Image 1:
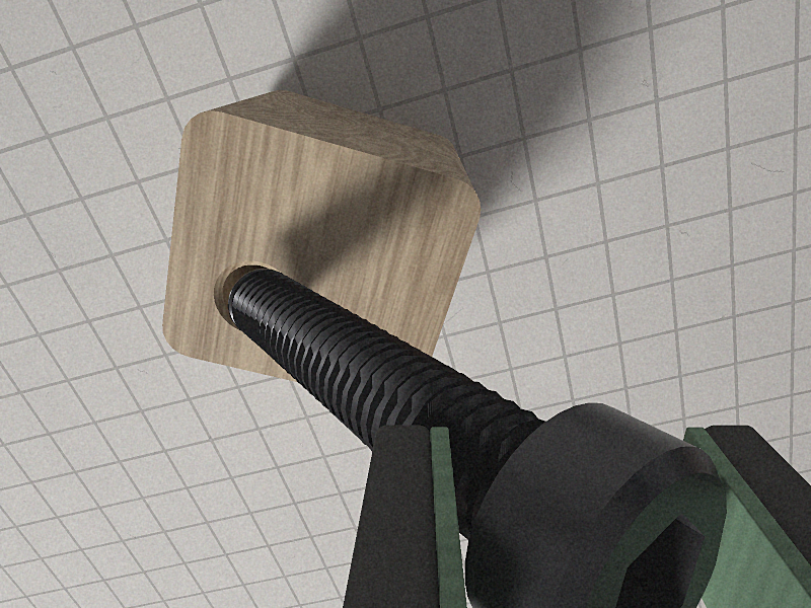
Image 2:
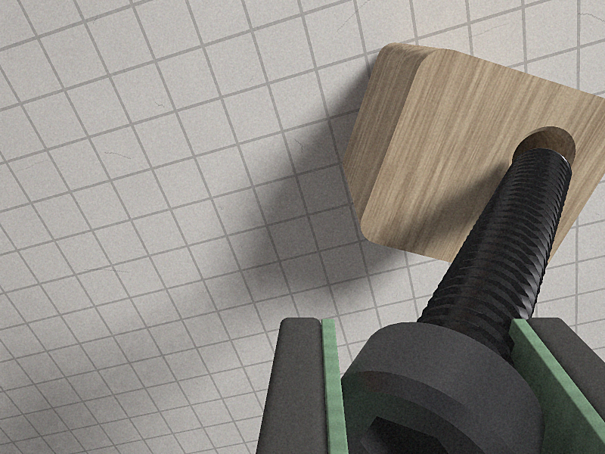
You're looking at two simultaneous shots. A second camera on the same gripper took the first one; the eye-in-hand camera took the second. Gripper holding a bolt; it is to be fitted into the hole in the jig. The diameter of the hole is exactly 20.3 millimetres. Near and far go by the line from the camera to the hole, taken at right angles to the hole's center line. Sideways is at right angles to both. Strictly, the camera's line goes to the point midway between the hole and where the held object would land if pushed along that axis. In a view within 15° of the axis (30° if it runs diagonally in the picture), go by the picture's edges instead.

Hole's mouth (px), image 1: [254, 298]
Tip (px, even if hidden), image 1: [261, 300]
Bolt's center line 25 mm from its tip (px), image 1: [296, 326]
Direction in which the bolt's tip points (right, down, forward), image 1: [-0.56, -0.25, 0.79]
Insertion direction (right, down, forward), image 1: [0.00, -0.42, 0.91]
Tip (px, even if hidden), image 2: [539, 173]
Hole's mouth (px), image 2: [541, 159]
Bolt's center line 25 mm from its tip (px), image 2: [527, 201]
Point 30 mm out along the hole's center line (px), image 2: [593, 186]
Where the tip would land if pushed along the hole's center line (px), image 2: [528, 166]
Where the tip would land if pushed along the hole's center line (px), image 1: [267, 289]

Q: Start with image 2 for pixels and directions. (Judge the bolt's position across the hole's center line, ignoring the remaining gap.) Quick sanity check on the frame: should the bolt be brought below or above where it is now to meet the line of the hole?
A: Above

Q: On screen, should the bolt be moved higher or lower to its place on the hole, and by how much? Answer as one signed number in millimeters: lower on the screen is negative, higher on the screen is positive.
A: +5 mm

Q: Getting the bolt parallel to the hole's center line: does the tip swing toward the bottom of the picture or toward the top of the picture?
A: Down

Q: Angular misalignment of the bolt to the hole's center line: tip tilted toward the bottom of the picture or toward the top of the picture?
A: Up

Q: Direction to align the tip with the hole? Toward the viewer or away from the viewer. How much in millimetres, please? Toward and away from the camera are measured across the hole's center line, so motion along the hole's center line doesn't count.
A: 2 mm away

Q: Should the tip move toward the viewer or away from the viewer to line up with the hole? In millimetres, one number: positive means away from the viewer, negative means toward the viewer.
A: 2

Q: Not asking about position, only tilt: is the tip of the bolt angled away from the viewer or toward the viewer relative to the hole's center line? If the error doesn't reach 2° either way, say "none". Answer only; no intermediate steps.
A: Away
